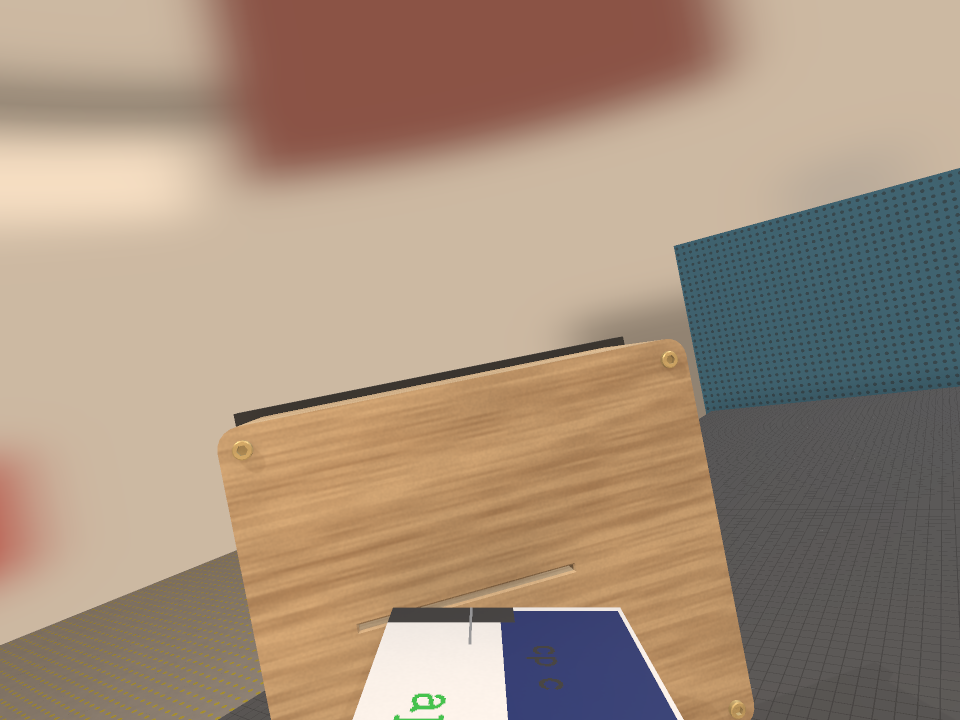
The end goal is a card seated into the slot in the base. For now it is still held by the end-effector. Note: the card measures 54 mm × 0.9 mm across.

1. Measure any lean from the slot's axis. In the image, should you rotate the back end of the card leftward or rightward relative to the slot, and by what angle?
Rightward, 12°
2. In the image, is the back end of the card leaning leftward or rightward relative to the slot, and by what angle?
Leftward, 12°
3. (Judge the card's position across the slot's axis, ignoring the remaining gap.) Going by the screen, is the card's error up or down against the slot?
The error is down on the screen.
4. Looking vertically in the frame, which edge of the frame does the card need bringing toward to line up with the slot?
The top edge
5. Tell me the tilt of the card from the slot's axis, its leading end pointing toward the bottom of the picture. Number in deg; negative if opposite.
-2
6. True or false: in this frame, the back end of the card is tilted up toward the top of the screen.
False
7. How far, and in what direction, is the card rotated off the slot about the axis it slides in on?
11 degrees clockwise
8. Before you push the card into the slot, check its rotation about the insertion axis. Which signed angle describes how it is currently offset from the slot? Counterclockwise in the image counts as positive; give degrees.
-11°
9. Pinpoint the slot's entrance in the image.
(470, 597)
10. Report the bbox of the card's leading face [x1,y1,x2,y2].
[398, 607, 614, 611]
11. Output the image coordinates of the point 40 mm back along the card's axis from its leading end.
(516, 702)
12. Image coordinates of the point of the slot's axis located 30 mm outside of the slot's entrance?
(500, 649)
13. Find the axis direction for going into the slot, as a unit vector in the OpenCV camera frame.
[-0.21, 0.03, 0.98]
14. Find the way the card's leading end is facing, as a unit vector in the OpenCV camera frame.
[0.00, 0.00, 1.00]
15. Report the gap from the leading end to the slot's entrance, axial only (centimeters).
0.57 cm
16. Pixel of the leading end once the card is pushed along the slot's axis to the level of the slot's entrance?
(500, 600)
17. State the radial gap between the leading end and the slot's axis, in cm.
0.77 cm
